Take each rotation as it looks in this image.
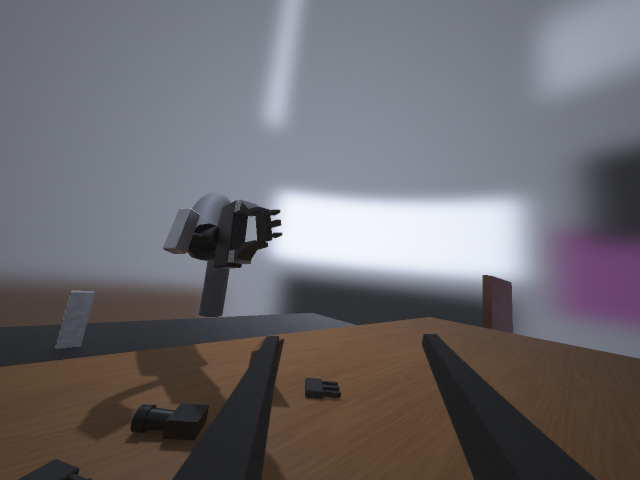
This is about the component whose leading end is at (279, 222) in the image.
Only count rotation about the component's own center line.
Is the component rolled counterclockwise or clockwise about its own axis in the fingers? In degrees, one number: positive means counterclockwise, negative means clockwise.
11
